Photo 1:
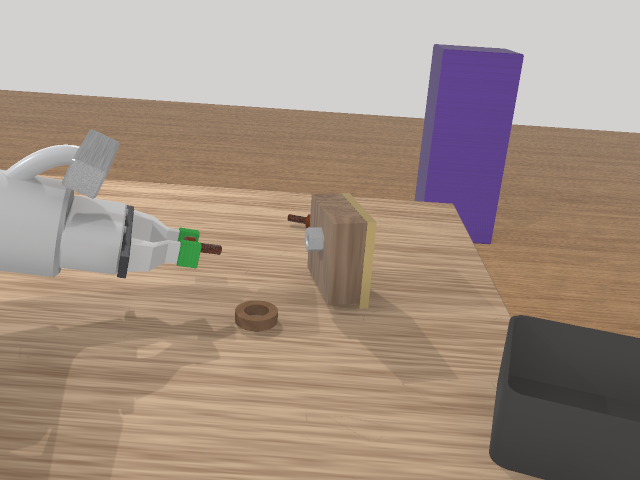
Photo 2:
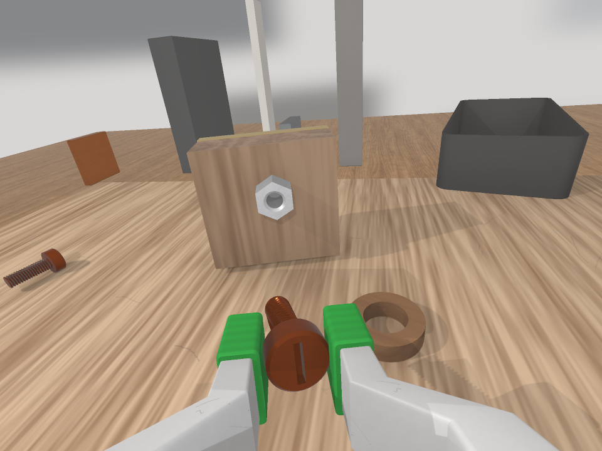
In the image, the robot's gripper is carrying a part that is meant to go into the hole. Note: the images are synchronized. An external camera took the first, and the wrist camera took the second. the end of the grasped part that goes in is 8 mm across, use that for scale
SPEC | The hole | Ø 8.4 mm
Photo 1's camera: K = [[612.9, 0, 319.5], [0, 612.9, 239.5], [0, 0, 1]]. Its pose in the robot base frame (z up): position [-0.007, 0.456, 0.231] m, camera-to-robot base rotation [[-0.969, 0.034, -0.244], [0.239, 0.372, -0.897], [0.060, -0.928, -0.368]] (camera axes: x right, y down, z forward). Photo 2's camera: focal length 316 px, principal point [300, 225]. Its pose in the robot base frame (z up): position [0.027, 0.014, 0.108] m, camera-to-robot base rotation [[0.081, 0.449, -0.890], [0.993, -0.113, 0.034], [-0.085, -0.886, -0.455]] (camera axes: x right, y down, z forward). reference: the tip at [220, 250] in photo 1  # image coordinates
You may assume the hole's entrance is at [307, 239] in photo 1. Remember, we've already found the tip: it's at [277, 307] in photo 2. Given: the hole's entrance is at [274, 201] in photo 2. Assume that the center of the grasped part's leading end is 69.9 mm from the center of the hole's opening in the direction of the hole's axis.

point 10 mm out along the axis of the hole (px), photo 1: [295, 240]
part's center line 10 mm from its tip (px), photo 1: [208, 248]
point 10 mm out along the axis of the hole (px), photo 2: [274, 209]
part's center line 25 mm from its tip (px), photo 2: [295, 353]
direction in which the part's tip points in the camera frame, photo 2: [-0.25, -0.19, 0.95]
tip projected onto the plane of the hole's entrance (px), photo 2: [275, 213]
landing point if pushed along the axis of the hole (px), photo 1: [306, 246]

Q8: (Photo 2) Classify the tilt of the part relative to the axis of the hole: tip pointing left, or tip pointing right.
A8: left

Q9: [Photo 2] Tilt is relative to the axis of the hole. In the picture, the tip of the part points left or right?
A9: left

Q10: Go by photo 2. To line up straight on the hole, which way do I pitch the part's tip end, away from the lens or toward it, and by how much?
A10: Toward the lens, 15.5°

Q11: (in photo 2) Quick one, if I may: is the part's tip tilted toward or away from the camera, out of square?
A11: Away

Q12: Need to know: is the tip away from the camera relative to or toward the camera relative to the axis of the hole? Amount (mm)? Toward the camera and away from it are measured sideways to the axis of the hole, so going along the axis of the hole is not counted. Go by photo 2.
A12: away, 6.5 mm

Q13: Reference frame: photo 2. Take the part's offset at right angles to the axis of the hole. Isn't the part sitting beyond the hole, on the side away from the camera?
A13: Yes

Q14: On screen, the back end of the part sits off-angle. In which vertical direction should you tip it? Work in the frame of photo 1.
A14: Down

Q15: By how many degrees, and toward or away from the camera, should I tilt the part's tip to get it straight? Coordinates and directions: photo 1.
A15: 15.9 degrees, toward the camera.
